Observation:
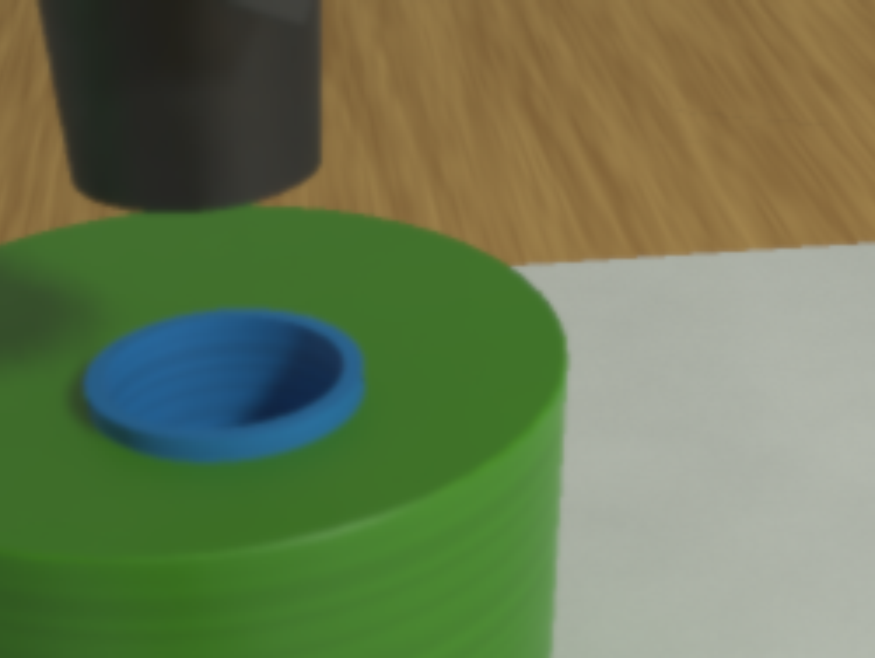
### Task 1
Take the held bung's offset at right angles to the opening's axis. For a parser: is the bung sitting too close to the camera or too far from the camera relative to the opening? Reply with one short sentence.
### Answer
It is too close to the camera.
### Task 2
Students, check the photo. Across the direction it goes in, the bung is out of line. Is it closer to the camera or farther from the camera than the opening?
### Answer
Closer
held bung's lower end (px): (196,164)
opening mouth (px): (223,370)
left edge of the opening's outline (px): (103,381)
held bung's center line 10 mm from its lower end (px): (183,31)
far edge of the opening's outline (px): (218,318)
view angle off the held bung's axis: 70°
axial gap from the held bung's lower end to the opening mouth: 20.5 mm
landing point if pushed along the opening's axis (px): (219,397)
